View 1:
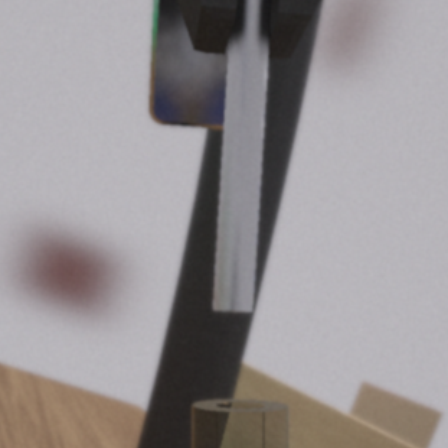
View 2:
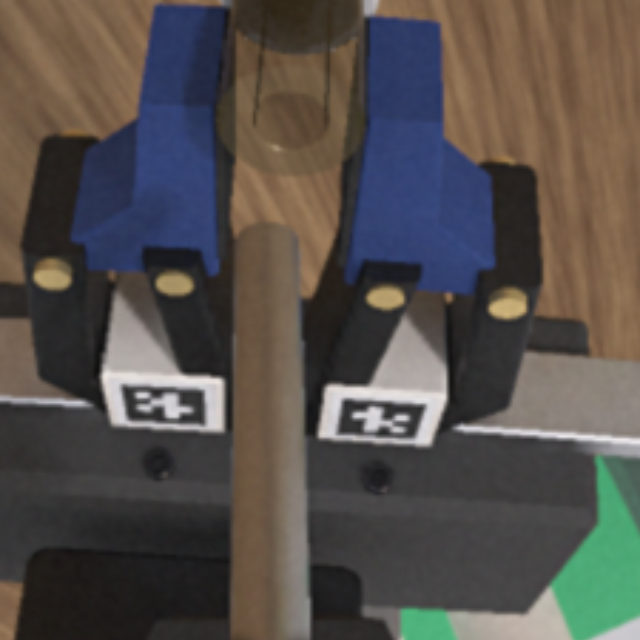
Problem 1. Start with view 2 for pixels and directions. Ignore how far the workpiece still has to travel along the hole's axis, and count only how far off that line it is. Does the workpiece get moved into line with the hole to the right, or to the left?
right

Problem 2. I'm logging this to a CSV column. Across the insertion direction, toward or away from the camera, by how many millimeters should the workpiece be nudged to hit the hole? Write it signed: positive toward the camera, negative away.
3

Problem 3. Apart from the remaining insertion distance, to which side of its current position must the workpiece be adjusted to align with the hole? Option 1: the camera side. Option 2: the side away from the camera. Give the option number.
1

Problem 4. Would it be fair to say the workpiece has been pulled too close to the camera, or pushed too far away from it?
pushed

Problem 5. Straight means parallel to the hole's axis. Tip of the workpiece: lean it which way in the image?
Right
